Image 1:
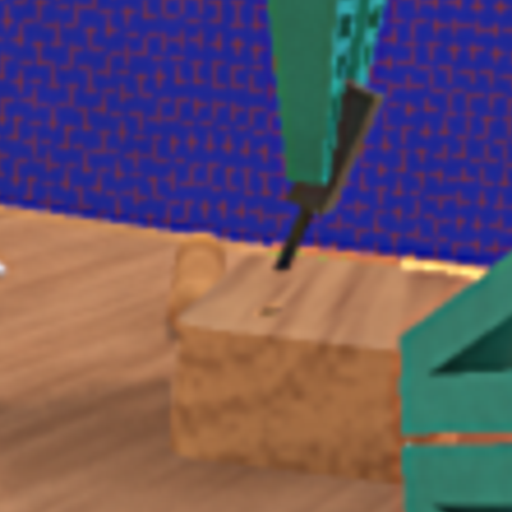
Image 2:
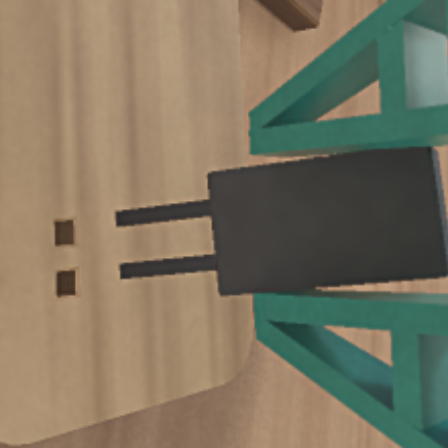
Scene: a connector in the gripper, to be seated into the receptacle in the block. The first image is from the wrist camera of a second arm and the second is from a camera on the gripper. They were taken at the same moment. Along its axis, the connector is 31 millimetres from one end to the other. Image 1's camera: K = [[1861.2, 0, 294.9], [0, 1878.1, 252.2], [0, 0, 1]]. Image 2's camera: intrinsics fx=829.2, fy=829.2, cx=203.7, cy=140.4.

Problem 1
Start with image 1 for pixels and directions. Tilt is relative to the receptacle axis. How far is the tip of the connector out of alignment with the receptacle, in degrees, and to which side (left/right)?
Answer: 20 degrees, left
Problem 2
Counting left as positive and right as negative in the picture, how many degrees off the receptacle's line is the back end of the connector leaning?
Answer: -20°
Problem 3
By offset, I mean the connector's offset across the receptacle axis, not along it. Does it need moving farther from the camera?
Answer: No.
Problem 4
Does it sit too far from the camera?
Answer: Yes.
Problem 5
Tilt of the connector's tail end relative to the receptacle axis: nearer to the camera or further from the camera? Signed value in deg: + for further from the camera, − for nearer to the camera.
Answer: 1
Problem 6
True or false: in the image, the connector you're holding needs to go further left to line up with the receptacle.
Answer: True
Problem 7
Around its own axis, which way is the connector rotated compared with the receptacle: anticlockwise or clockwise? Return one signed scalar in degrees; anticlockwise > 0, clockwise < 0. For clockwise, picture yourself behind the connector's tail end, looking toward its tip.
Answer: -2
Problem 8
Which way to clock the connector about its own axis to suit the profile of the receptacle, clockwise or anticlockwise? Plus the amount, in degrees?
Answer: 2° anticlockwise
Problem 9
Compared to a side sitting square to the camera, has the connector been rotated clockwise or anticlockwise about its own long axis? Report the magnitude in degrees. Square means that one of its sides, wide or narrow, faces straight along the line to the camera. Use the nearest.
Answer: Hard to tell from this view: somewhere between 26° clockwise and 25° anticlockwise. A closer look or another angle would help.
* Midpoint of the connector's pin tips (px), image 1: [281, 268]
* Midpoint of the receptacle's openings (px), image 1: [268, 310]
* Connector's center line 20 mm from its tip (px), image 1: [334, 151]
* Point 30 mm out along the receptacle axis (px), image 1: [282, 117]
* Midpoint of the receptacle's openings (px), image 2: [67, 258]
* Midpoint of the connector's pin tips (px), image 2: [121, 245]
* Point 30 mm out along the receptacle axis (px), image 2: [318, 261]
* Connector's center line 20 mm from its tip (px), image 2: [320, 222]
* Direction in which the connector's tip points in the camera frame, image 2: [-0.93, 0.14, 0.35]
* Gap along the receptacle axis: 6.5 mm
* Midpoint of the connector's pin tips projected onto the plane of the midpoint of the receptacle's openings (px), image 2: [77, 245]
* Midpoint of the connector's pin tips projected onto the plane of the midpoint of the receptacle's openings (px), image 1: [278, 309]
